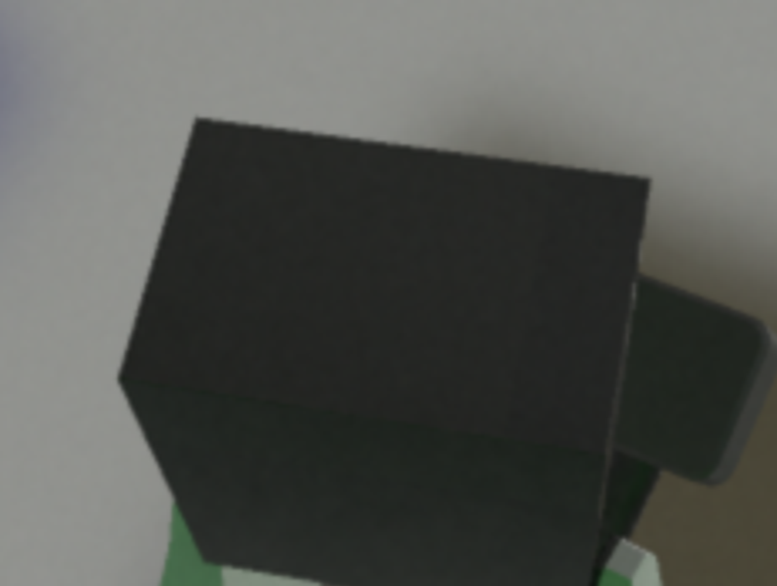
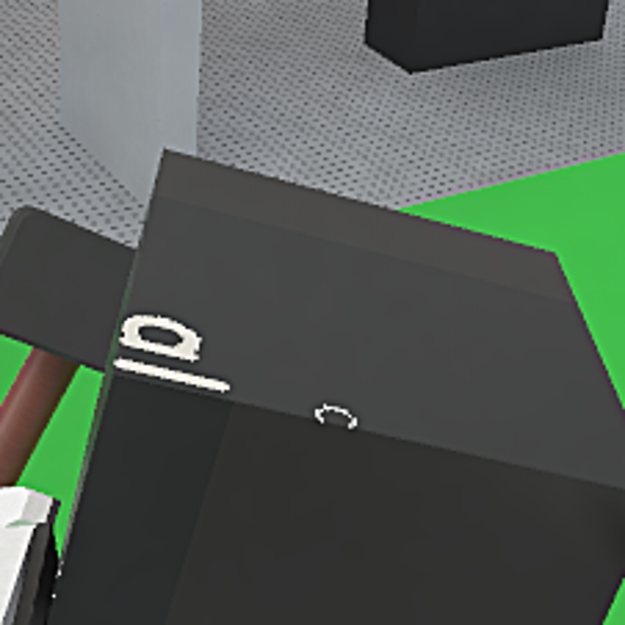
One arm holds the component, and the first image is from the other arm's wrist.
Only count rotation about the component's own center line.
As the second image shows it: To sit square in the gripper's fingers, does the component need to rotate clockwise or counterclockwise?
counterclockwise

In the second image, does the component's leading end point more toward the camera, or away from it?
away

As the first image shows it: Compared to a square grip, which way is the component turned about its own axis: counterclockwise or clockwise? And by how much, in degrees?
counterclockwise, 19°

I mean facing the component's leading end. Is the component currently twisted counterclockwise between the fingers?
yes

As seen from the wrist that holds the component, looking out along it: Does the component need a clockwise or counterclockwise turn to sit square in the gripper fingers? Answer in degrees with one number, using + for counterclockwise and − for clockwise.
19

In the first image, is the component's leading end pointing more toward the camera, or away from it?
toward
